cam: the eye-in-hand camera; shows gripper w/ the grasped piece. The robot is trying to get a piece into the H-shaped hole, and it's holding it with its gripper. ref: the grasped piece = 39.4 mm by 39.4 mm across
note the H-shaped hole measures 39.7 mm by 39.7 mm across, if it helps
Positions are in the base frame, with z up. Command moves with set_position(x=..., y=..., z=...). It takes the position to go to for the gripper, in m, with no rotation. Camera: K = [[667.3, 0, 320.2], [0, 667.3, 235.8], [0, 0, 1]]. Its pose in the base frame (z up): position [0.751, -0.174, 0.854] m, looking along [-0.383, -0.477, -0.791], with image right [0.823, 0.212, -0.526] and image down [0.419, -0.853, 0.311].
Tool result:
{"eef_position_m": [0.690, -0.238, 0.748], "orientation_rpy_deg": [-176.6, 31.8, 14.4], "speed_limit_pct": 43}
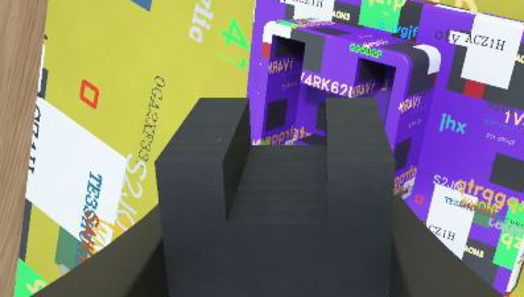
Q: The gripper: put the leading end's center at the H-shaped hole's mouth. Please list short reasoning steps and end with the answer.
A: Now at [0.690, -0.238, 0.748]
Move by [-0.014, 0.004, -0.035]
x: 0.690 - 0.014 = 0.676
y: -0.238 + 0.004 = -0.234
z: 0.748 - 0.035 = 0.713
Final answer: set_position(x=0.676, y=-0.234, z=0.713)
